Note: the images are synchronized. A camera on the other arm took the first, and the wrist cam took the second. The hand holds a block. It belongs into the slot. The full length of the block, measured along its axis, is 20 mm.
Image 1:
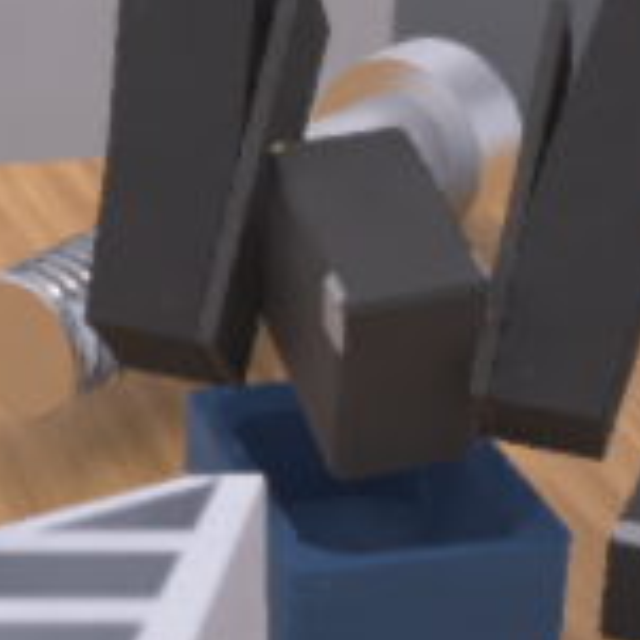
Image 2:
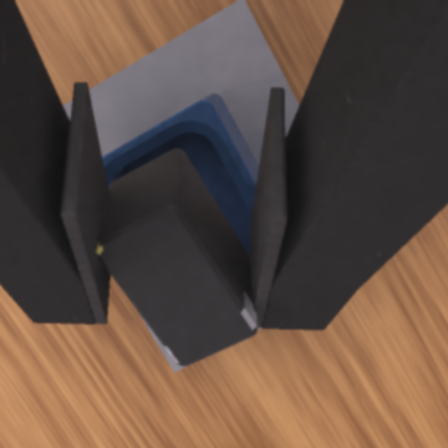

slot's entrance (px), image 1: [370, 458]
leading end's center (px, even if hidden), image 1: [365, 385]
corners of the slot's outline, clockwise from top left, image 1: [222, 398], [414, 380], [532, 523], [319, 548]
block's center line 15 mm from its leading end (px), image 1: [373, 256]
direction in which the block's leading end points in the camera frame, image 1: [-0.06, 0.80, 0.60]
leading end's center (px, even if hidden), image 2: [183, 225]
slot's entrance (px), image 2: [193, 232]
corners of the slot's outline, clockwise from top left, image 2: [98, 181], [200, 122], [287, 281], [187, 333]
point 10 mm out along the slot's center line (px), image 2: [189, 244]
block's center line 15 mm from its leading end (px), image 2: [179, 274]
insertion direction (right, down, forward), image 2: [0.06, -0.27, 0.96]
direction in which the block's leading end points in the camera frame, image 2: [0.02, -0.54, 0.84]
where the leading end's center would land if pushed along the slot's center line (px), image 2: [186, 218]
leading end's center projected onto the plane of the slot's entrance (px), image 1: [361, 445]

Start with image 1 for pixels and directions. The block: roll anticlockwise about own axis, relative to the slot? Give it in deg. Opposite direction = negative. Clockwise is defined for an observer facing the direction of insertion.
0.0

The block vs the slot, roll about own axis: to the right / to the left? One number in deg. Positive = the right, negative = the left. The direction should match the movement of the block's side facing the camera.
0.0

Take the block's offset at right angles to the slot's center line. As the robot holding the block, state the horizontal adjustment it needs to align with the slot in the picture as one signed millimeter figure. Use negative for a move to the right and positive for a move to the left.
-1 mm

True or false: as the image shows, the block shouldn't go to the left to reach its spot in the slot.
True

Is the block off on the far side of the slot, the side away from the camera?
Yes

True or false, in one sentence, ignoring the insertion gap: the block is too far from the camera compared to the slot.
True, it is too far from the camera.

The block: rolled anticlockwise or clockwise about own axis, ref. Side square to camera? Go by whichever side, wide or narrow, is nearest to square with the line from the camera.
anticlockwise

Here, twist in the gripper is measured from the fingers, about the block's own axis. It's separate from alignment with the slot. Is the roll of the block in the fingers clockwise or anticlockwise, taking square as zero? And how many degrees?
31.4° anticlockwise

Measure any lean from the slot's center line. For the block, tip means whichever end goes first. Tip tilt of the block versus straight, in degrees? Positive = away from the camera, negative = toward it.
+17.2°

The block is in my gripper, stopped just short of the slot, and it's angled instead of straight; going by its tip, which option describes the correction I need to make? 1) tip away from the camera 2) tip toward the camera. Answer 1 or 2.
2

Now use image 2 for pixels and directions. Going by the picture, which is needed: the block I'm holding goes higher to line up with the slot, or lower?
lower
